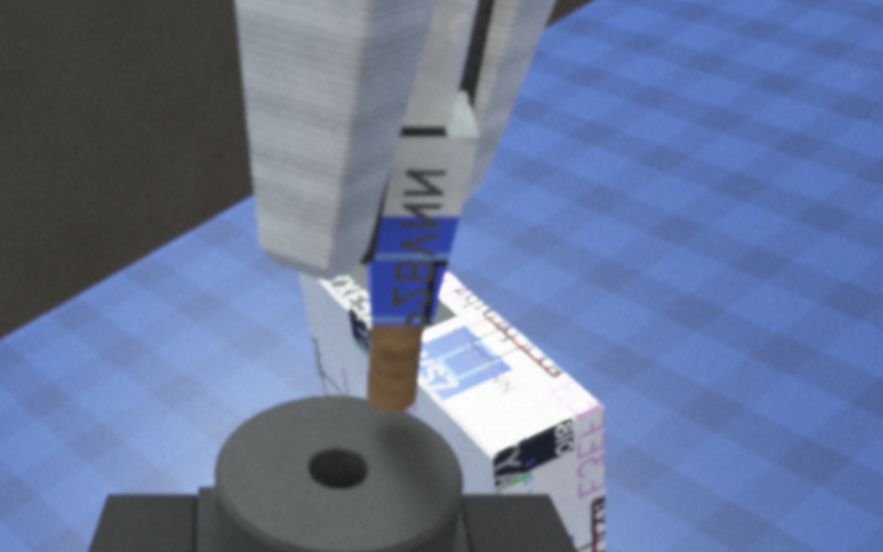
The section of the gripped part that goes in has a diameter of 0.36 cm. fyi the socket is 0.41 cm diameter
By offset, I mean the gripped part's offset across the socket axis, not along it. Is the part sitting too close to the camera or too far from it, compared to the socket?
Too far

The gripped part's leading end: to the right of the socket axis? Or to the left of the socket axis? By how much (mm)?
right, 3 mm

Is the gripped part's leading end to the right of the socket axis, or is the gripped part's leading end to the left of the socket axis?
right

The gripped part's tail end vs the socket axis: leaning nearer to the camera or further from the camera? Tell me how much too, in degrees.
0 deg

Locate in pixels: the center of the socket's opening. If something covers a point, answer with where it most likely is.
(338, 468)

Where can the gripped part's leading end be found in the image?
(391, 396)

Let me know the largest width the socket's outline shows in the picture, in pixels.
60 px

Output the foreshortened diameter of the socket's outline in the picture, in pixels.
39 px

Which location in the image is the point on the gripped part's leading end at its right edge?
(416, 398)

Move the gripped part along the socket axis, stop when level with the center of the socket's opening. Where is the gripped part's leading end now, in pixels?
(389, 418)
